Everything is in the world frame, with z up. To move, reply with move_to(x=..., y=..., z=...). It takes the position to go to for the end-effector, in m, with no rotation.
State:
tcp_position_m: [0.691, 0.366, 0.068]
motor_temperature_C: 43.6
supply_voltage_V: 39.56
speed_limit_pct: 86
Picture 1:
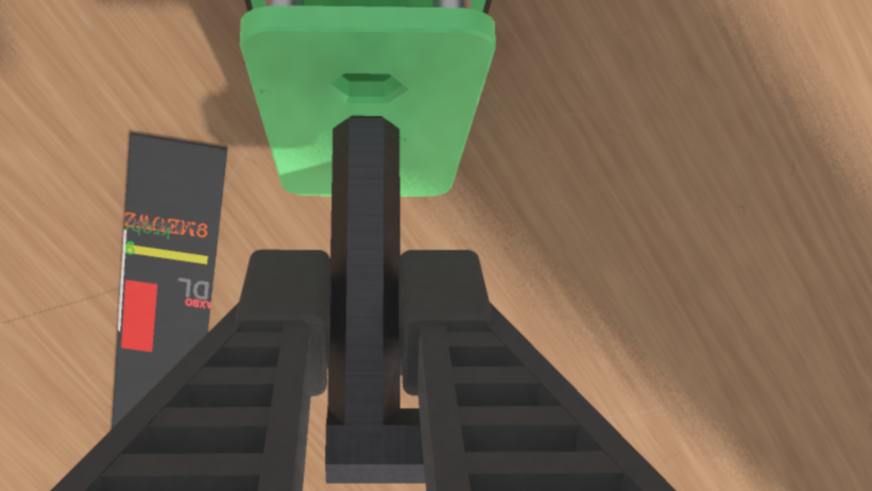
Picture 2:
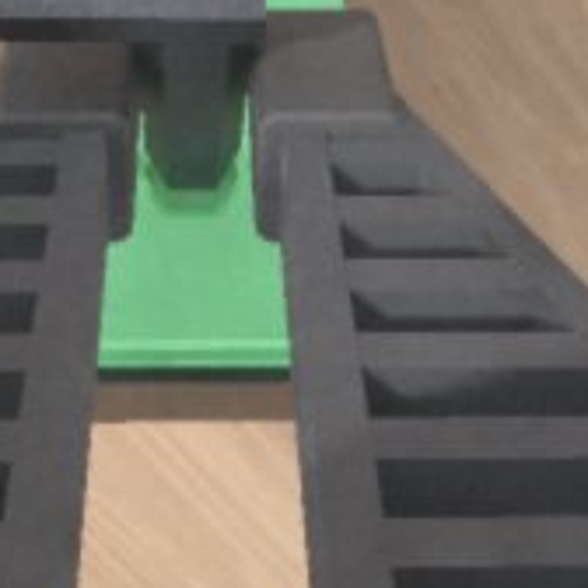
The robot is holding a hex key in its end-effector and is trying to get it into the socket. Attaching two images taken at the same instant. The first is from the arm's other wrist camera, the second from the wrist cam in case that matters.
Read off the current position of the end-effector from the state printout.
[0.691, 0.366, 0.068]

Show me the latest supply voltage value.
39.56 V

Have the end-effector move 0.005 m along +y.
move_to(x=0.691, y=0.371, z=0.068)
